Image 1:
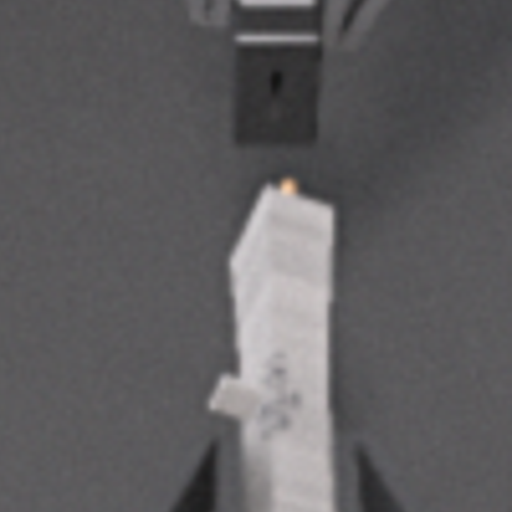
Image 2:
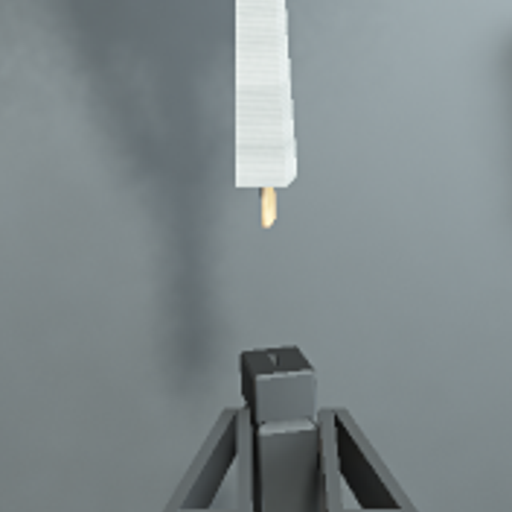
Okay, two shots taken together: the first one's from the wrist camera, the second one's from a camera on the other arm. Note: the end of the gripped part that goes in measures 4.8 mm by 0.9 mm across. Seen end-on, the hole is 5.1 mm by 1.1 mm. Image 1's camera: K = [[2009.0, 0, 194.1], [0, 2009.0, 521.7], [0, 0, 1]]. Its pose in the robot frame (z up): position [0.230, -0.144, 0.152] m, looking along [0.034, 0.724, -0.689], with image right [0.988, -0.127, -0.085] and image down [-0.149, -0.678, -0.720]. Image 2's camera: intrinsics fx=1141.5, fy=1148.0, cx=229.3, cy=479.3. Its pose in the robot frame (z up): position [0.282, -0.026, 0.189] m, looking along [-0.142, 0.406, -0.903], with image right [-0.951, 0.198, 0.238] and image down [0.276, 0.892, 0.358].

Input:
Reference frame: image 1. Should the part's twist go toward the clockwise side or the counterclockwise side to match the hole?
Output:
counterclockwise

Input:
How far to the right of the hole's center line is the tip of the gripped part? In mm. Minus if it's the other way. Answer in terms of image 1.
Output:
0.1

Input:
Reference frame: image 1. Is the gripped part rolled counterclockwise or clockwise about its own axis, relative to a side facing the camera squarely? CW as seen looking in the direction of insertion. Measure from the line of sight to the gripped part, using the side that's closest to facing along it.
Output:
Clockwise

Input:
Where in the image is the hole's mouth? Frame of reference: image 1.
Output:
[276, 94]

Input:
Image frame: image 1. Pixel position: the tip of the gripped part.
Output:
[280, 202]

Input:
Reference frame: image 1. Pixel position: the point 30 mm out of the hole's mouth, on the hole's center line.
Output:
[283, 283]

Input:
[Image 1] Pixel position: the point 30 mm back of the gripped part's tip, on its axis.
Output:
[285, 412]

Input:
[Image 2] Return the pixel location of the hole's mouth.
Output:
[276, 360]

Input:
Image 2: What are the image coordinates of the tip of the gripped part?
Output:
[268, 222]

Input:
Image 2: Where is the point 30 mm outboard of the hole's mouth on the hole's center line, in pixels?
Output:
[263, 122]

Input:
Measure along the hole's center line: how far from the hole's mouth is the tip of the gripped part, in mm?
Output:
18.0 mm

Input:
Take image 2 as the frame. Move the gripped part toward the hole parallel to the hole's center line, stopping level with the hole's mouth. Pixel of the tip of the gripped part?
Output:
[276, 360]

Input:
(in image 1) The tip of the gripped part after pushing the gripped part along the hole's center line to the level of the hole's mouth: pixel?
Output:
[276, 94]
